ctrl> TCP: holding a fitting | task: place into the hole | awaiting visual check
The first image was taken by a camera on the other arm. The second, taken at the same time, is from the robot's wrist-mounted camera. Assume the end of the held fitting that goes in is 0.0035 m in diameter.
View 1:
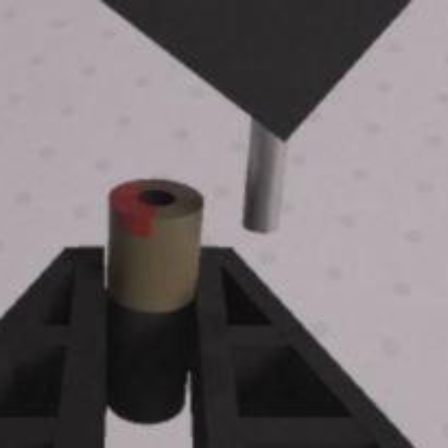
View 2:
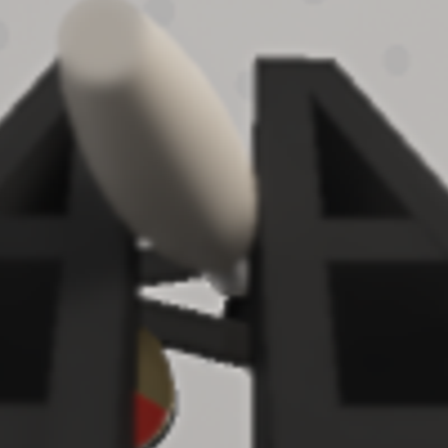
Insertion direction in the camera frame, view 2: [0.00, 0.16, 0.99]
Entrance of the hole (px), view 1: (156, 198)
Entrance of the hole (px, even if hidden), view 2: (101, 385)
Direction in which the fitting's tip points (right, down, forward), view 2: [0.09, 0.16, 0.98]
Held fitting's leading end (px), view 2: (231, 270)
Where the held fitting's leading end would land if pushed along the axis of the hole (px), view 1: (259, 231)
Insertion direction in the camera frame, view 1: [-0.05, 0.81, 0.58]
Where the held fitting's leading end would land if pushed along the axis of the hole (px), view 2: (231, 271)
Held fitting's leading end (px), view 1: (260, 226)
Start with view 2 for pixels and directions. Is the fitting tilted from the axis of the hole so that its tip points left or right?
Right
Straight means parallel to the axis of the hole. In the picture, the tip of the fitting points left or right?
right
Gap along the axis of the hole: 1 mm
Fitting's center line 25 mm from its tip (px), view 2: (196, 208)
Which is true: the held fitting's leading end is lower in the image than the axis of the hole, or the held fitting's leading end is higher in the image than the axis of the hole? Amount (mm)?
8 mm higher
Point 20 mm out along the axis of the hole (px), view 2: (80, 364)
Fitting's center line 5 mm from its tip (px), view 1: (265, 173)
